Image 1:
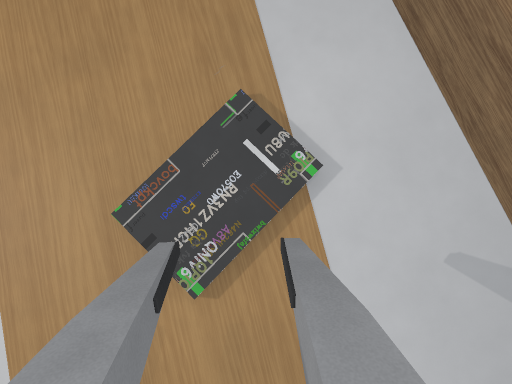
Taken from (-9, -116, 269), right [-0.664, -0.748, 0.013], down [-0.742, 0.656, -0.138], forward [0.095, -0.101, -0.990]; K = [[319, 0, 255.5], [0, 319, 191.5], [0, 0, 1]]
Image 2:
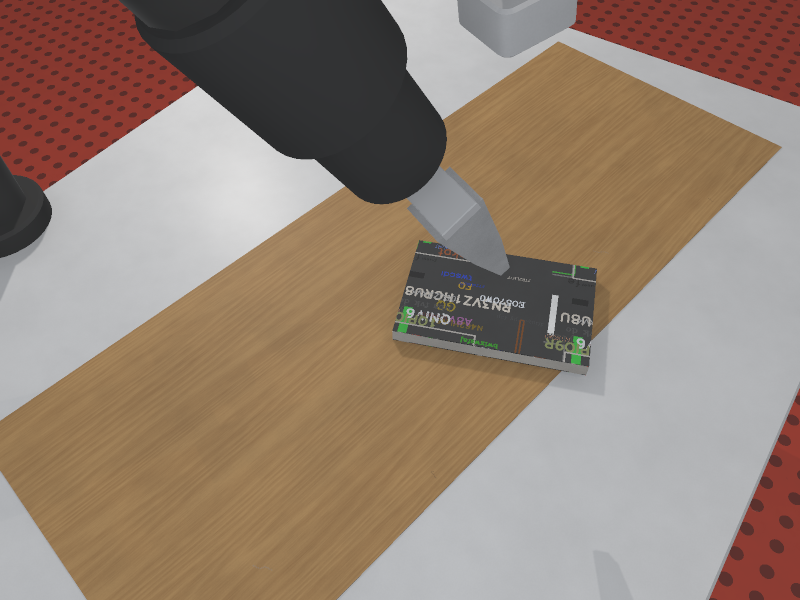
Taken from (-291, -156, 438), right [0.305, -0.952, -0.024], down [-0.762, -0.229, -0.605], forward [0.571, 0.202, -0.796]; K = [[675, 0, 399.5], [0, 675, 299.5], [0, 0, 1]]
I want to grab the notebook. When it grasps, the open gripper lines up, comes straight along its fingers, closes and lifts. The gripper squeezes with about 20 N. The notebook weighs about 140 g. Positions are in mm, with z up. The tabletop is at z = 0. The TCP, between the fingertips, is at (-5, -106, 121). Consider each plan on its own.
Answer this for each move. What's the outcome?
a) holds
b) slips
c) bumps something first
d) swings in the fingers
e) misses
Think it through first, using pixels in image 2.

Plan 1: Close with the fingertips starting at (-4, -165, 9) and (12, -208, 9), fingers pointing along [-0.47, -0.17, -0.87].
Open fingertips: (542, 357) and (604, 354)
Their height above the table: 9 mm
Way in: a finger hits the notebook at (540, 349).
Answer: c

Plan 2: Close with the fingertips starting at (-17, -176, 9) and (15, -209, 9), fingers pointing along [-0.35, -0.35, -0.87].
Open fingertips: (554, 376) and (605, 351)
Their height above the table: 9 mm
Way in: clear.
The fingers overlap it by 6 mm from their tips.
They meet a corner or a slope.
That's too steep for friction to hold.
Answer: b
